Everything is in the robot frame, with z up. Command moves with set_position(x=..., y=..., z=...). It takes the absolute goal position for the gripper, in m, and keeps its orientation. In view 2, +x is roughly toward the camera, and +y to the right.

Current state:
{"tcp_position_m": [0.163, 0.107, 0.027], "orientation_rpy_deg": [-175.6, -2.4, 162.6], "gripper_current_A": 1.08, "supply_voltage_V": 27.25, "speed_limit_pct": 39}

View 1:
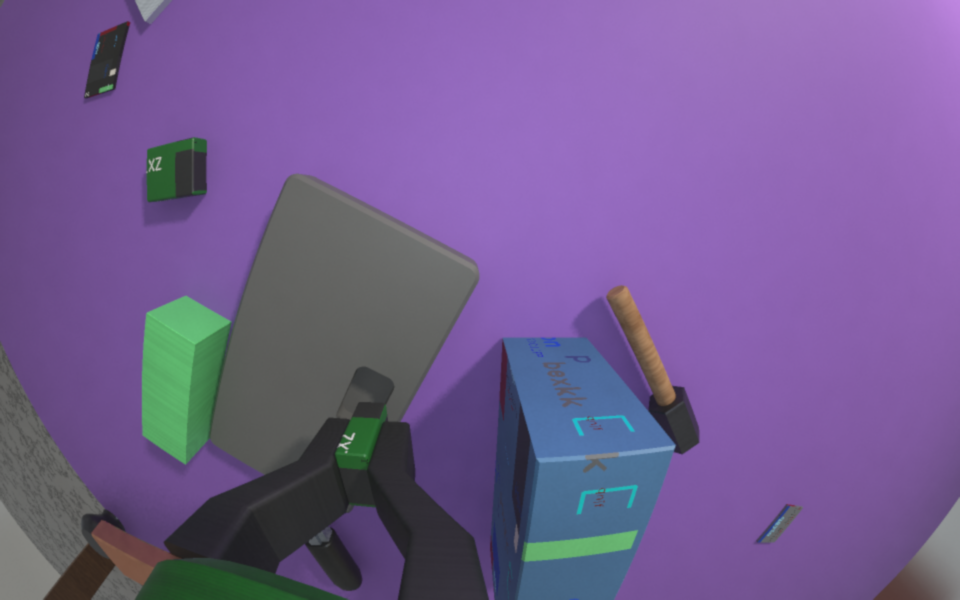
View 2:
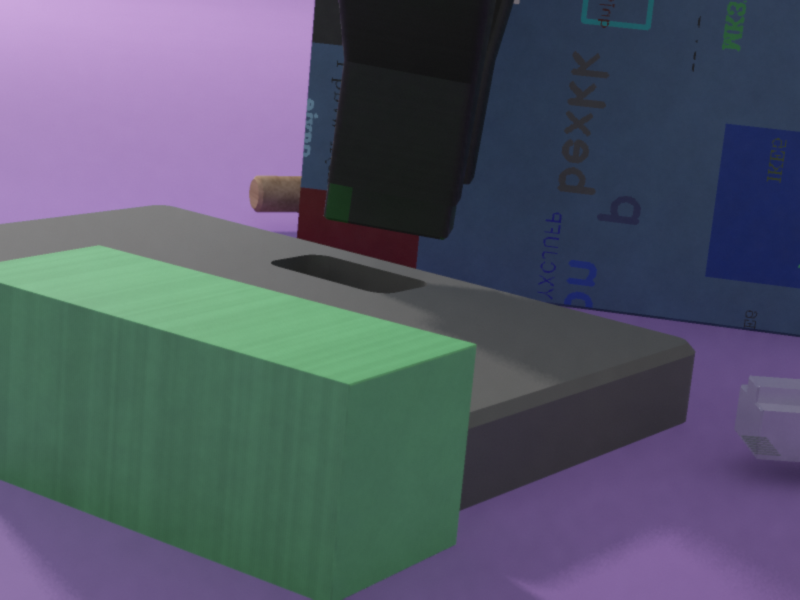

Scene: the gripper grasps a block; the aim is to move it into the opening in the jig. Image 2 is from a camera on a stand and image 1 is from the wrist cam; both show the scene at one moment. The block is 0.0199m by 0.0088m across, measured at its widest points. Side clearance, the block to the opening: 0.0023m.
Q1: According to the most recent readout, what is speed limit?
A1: 39%

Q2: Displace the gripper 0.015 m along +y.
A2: set_position(x=0.163, y=0.122, z=0.027)

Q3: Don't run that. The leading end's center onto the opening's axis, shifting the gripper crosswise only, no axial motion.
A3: set_position(x=0.166, y=0.101, z=0.027)
